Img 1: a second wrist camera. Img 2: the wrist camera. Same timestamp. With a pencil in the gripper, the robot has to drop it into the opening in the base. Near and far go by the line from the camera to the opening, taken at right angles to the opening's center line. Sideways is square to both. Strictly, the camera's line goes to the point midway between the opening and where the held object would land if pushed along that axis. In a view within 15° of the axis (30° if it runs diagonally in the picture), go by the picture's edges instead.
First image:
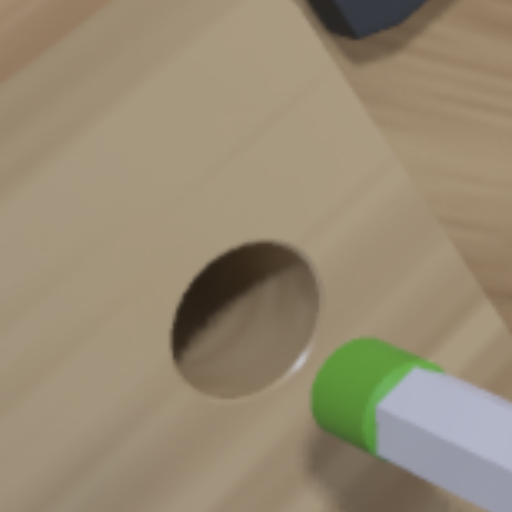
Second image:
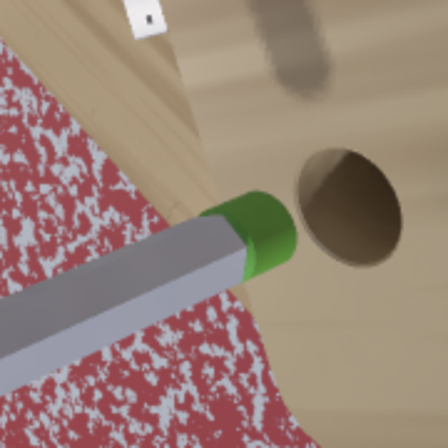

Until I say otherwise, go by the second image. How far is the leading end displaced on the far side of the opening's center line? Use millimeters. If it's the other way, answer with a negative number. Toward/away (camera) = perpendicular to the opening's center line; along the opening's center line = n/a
-1

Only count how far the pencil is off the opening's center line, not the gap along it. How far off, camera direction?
1 mm too close to the camera.

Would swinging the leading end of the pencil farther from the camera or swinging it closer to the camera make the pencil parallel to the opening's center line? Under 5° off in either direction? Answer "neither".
neither

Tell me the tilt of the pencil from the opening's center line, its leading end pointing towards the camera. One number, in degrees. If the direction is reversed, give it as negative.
-0.1

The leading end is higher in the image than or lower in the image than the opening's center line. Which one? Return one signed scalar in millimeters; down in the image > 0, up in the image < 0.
-1

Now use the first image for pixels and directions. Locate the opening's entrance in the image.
[250, 321]

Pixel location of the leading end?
[348, 383]

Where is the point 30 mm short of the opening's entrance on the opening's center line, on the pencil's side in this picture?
[465, 421]

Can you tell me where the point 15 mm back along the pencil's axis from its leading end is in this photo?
[461, 436]

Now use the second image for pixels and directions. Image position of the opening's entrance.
[346, 206]

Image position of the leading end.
[270, 225]

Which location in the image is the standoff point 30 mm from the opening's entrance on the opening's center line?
[175, 284]

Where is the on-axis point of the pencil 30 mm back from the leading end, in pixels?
[80, 310]

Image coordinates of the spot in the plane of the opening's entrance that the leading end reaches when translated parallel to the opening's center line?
[345, 191]

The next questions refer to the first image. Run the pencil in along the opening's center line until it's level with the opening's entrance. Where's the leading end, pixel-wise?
[255, 339]

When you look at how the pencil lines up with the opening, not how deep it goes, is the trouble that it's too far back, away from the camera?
Yes
